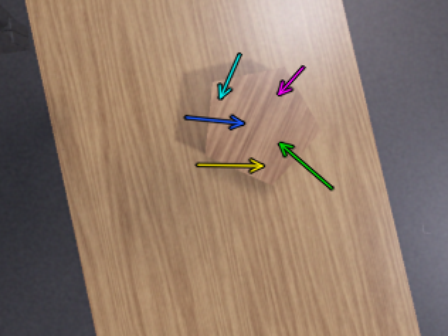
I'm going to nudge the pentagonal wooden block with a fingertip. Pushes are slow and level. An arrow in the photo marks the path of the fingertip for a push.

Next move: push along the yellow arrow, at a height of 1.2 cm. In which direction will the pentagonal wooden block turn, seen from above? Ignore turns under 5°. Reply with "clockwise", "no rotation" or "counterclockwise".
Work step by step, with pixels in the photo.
The push goes from (197, 164) to (262, 165).
In the photo, it goes mostly right.
The center of mass is at (258, 124).
The push's line passes below the center of mass.
Pushing right, below the center of mass, turns it counterclockwise.
Answer: counterclockwise
